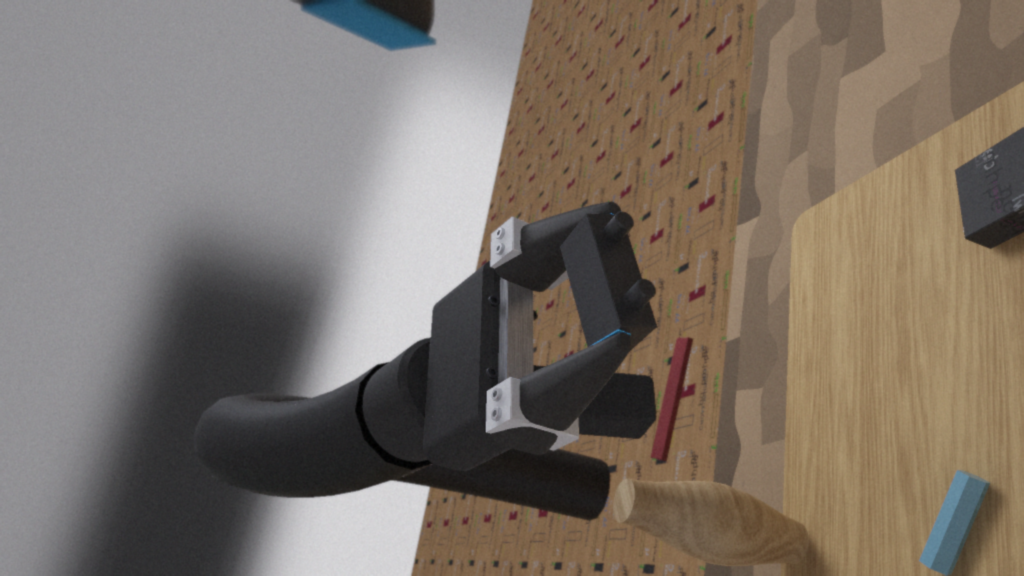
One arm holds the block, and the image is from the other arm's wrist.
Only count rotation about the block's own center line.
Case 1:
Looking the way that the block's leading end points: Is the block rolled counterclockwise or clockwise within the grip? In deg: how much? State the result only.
14° clockwise

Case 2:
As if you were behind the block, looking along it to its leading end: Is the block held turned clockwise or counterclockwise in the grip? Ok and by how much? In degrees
14° clockwise

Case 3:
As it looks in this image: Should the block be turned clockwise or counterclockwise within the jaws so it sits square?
Clockwise
